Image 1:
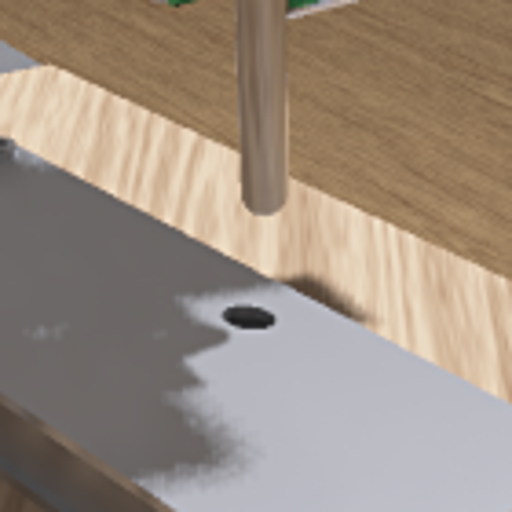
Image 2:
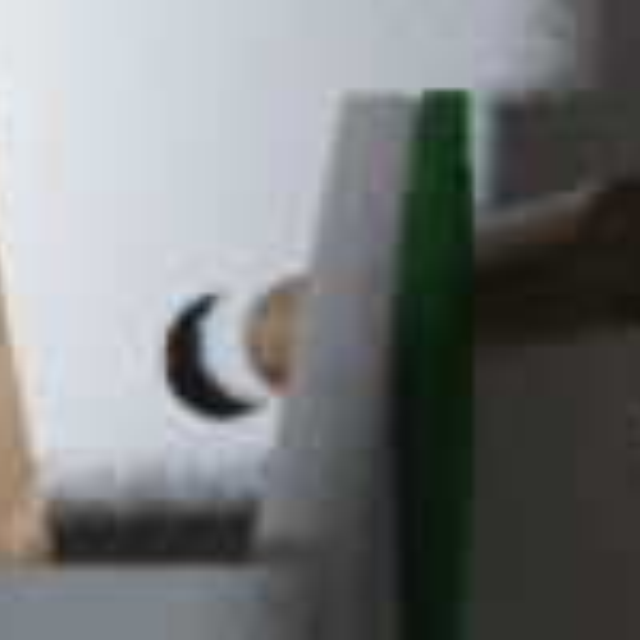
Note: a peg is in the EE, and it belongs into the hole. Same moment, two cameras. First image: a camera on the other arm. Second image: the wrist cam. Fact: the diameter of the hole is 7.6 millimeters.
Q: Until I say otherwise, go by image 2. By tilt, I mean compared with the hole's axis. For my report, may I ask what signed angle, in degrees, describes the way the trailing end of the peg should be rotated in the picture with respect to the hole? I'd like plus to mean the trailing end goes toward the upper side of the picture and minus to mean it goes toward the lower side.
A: -10°
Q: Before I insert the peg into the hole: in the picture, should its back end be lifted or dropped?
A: Dropped
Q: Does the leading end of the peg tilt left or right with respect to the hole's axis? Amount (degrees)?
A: Left, 16 degrees
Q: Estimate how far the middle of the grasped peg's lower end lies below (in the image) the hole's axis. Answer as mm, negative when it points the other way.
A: -2.1
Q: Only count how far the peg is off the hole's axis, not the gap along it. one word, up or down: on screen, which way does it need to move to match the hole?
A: down
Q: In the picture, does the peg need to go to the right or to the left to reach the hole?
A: It needs to go to the left.
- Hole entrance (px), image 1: [248, 317]
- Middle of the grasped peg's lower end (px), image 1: [265, 211]
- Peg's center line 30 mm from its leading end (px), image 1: [261, 8]
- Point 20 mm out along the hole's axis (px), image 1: [268, 179]
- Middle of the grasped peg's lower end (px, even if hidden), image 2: [279, 342]
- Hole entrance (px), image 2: [226, 355]
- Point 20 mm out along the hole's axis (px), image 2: [262, 389]
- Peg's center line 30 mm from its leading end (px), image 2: [539, 276]
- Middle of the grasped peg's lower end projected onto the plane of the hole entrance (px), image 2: [248, 319]
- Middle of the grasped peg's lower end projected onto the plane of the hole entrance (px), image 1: [248, 325]
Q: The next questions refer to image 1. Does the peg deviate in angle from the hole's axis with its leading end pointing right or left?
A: Right
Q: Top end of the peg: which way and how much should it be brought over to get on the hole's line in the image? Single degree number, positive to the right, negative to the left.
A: 7°
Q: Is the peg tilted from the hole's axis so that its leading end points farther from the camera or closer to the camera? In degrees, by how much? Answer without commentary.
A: Farther, 17 degrees
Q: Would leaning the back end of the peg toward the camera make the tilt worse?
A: Yes
